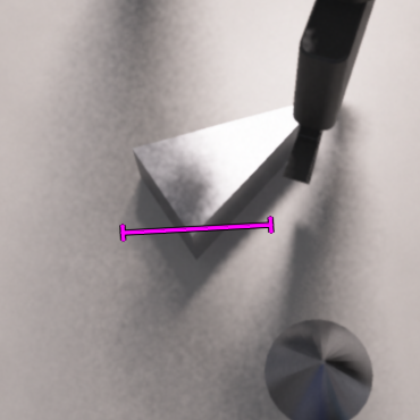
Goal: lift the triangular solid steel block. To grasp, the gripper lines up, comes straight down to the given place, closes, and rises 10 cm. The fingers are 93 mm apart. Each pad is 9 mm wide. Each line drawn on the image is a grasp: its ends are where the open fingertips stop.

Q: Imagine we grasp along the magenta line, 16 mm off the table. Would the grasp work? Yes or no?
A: No
